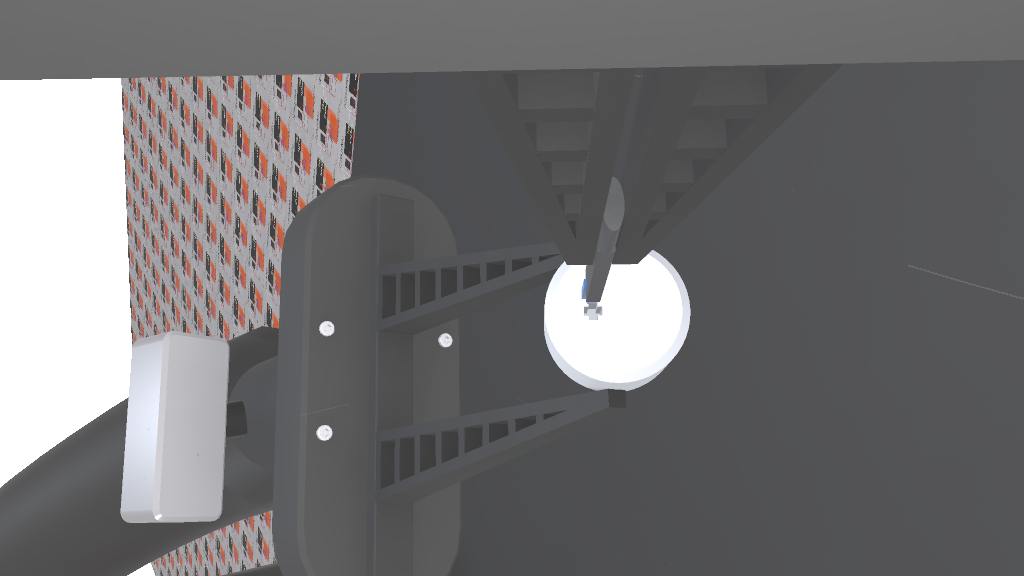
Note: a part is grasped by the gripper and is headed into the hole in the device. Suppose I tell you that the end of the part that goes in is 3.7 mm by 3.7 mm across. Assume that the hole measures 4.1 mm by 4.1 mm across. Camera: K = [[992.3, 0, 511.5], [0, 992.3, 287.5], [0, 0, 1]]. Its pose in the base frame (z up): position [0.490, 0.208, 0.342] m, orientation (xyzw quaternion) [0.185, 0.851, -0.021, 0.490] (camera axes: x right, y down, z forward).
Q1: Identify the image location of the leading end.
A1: (590, 295)
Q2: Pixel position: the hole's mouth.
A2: (593, 310)
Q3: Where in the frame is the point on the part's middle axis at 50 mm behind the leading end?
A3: (607, 225)
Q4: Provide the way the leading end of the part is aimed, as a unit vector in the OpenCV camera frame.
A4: [0.02, 0.22, 0.98]
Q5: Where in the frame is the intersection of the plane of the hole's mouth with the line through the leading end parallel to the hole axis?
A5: (585, 316)
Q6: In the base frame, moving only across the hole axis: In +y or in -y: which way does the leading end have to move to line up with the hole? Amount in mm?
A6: -y, 0.6 mm
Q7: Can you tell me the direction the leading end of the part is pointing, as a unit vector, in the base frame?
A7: [0.87, 0.00, -0.49]
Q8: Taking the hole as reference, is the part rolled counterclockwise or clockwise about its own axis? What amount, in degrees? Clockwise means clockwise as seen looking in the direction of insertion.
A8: 0 deg
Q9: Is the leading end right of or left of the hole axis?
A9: left
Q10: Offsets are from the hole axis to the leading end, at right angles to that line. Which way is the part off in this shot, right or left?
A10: It's off to the left.
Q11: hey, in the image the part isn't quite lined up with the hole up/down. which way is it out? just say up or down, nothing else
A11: down
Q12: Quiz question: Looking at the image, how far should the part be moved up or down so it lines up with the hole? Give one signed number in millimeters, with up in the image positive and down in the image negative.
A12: +1.2 mm
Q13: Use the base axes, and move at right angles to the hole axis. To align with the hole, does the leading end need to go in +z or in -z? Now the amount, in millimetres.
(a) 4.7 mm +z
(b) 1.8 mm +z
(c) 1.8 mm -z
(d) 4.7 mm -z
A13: c
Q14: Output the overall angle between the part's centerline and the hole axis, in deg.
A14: 0 deg
